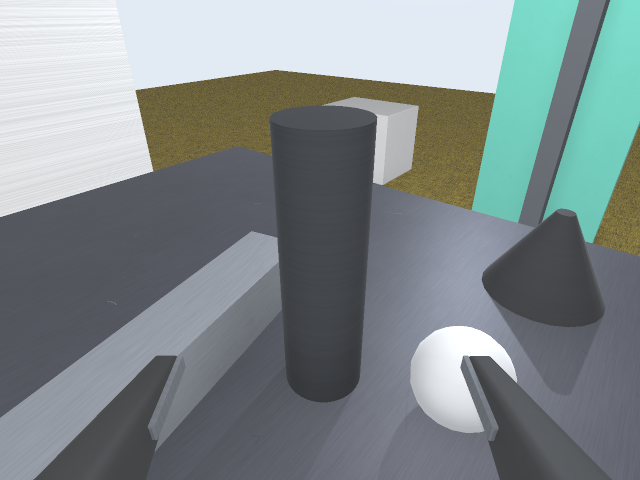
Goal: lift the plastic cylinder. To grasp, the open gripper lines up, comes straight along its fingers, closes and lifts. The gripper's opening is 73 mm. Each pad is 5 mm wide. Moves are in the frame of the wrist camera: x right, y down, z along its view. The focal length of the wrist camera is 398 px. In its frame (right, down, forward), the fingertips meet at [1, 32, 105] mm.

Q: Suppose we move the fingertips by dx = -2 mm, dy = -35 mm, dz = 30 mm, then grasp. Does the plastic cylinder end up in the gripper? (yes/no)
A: yes
